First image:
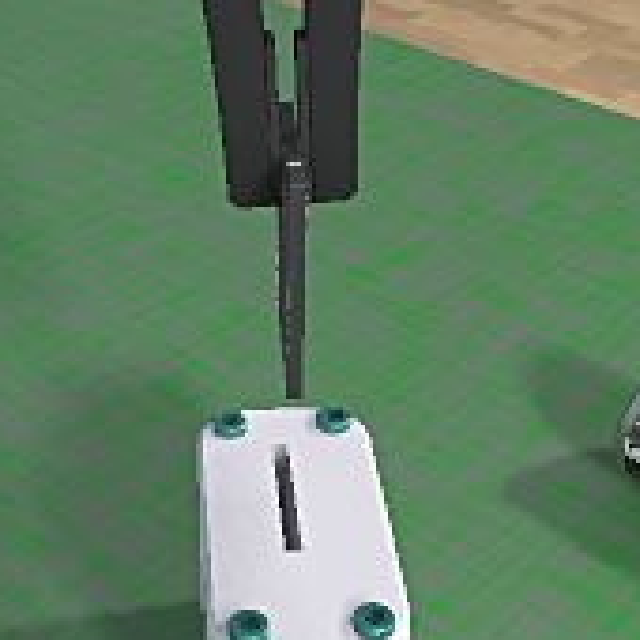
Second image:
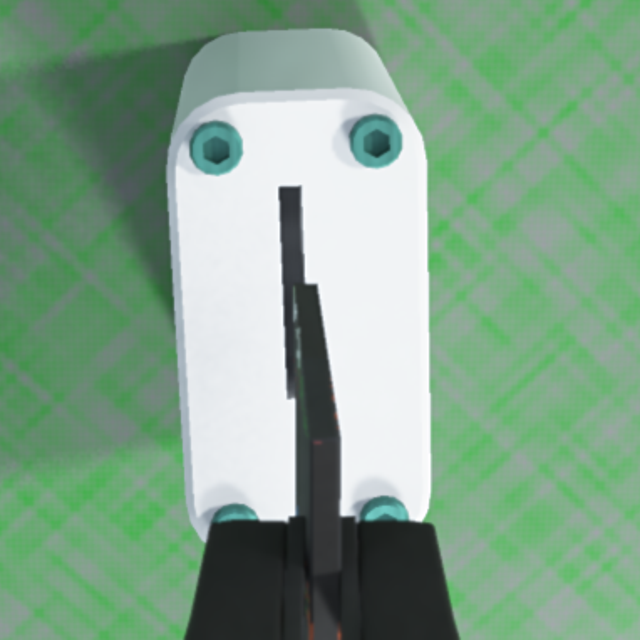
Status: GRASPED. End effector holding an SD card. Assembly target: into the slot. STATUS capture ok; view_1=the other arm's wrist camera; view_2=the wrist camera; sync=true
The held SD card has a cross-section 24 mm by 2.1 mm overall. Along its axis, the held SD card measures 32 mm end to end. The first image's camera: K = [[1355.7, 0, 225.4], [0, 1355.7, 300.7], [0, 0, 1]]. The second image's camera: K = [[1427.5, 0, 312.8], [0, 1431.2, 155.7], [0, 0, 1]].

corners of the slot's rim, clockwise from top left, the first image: [270, 444], [287, 443], [303, 550], [285, 551]
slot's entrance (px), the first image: [286, 495]
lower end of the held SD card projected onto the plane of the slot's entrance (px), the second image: [295, 303]
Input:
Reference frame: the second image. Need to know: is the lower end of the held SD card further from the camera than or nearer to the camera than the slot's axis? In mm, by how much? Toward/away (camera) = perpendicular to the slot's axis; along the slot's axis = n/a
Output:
further, 1.1 mm
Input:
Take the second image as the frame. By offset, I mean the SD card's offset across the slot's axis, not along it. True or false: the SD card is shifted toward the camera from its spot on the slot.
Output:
False
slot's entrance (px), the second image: [294, 294]
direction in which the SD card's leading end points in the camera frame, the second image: [-0.05, -0.24, 0.97]
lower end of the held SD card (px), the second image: [306, 409]
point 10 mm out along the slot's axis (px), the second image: [297, 327]
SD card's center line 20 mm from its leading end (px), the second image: [317, 516]
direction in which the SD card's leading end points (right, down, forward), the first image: [0.02, 0.84, 0.54]
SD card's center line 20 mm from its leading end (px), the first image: [290, 223]
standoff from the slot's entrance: 27.8 mm
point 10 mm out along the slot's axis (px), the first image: [286, 443]
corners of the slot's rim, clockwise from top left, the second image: [277, 186], [302, 185], [309, 398], [286, 399]
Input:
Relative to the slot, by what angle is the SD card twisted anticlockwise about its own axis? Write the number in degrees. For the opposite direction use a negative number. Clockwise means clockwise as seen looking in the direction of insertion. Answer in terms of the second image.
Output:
-2
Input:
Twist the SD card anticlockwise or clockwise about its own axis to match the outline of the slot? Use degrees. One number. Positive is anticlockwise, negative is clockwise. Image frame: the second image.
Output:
2
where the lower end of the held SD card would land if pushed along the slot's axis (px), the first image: [287, 499]
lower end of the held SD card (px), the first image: [289, 348]
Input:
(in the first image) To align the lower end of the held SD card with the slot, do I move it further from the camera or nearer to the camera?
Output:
further
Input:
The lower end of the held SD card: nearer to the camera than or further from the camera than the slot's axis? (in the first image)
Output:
nearer
